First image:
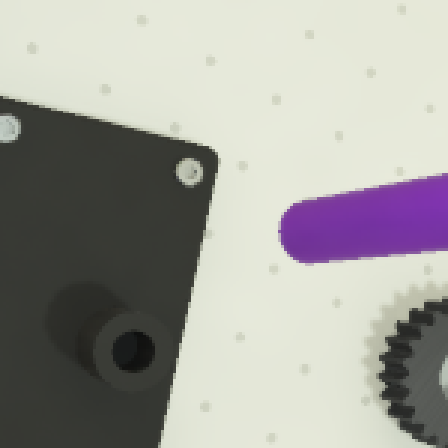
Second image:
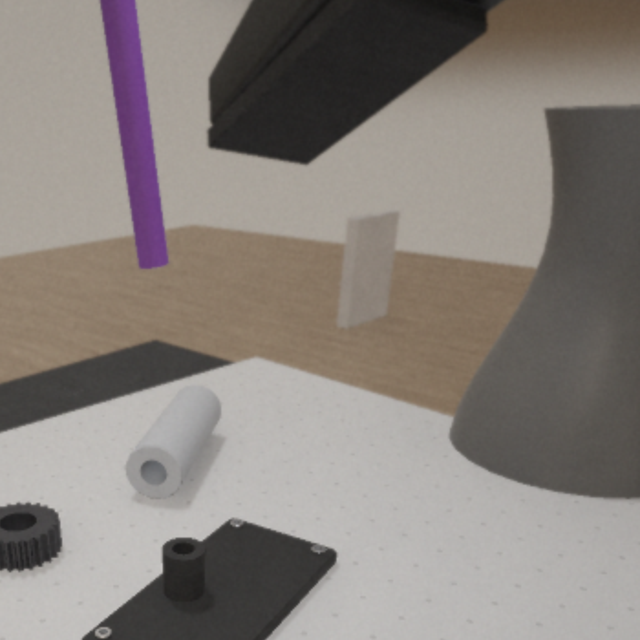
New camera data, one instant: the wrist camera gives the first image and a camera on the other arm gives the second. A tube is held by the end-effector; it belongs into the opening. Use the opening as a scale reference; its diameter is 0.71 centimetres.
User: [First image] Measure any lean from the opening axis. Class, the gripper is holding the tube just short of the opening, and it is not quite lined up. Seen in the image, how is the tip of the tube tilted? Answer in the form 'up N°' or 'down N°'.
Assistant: down 3.5°
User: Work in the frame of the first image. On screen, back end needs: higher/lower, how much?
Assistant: Lower, 3.5°
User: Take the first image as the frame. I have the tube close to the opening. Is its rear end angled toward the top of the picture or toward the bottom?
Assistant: Top
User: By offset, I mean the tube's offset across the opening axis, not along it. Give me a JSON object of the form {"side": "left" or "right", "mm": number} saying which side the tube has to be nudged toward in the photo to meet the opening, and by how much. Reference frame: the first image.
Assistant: {"side": "right", "mm": 1.0}
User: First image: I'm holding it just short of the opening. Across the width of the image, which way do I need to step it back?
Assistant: To the right.
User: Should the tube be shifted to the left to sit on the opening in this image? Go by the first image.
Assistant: No
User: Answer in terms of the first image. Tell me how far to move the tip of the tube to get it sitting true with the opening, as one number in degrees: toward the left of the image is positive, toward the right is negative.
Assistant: -5.8°
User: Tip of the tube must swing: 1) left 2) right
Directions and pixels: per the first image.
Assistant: 2
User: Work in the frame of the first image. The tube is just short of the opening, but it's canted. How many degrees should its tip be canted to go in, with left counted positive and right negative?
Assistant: -5.8°
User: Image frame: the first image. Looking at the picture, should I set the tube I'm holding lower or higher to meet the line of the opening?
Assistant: lower
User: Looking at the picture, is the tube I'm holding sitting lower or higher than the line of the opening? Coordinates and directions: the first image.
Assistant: higher
